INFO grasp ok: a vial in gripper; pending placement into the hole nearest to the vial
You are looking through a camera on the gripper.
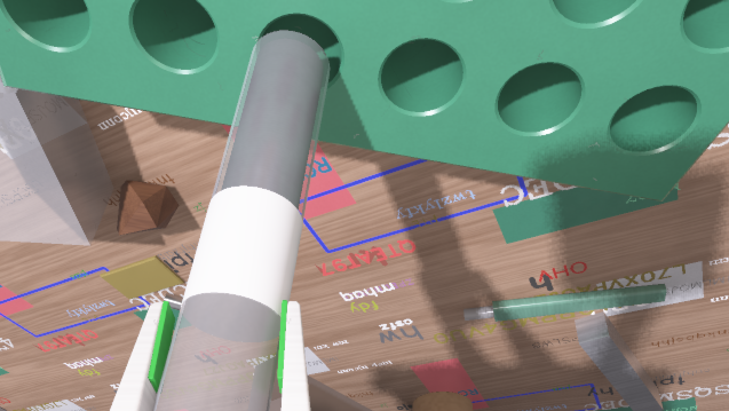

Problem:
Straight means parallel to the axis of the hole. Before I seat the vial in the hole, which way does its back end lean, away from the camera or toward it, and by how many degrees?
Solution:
Away from the camera, by 7 degrees.
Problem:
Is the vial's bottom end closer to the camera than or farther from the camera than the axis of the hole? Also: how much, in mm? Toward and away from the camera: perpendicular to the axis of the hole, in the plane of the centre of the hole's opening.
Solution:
1 mm farther
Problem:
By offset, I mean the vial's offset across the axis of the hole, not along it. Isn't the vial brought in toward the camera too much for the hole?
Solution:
No
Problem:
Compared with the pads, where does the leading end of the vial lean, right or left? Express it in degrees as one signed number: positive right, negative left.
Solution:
+7
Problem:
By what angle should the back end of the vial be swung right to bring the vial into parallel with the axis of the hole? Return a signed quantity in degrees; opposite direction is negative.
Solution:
+1
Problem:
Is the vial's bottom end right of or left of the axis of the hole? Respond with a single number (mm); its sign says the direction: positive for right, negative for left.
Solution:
-2
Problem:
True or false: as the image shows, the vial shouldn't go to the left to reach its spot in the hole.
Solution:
True
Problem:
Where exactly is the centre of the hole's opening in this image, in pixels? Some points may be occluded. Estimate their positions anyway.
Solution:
[300, 56]
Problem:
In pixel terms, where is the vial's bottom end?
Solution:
[291, 62]
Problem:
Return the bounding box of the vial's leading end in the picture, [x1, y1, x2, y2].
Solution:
[256, 31, 326, 91]
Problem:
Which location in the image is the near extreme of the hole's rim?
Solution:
[307, 17]
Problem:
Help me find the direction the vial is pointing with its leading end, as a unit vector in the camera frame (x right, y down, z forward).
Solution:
[0.12, -0.87, 0.48]
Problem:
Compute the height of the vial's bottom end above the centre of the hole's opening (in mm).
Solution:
1
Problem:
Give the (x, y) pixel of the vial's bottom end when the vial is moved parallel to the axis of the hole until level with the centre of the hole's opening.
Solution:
[291, 59]
